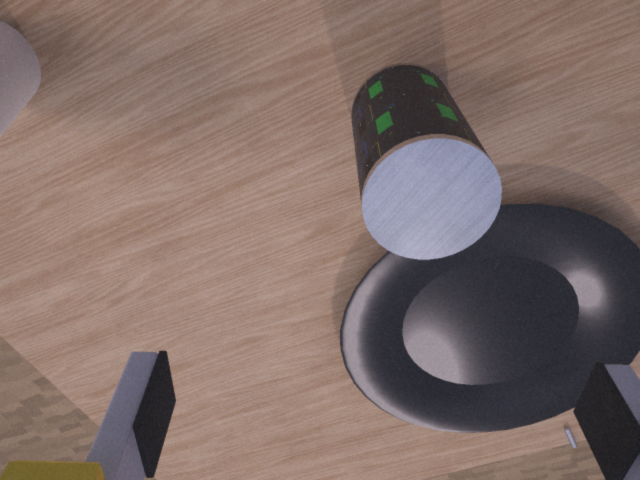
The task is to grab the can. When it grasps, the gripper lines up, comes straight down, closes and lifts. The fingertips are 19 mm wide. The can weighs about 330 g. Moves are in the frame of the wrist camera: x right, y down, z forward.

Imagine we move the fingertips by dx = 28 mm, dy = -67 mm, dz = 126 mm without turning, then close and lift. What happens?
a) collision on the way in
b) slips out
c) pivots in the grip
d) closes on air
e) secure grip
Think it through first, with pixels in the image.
Open fingertips: [299, 177] and [512, 184]
Their height above the table: 103 mm
Way in: clear.
The fingers overlap it by 19 mm from their tips.
Width at the pads: 66 mm
Once gripped, the pads press on it head-on.
Weight: about 330 g
Center of mass: [413, 150], 2 mm horizontally from the middle of where it's gripped
The pads can hold that.
Answer: e

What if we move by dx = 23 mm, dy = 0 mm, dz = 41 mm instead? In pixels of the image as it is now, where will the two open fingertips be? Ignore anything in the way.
[273, 344] and [588, 353]

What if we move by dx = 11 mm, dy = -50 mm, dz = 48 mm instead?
[240, 198] and [544, 208]
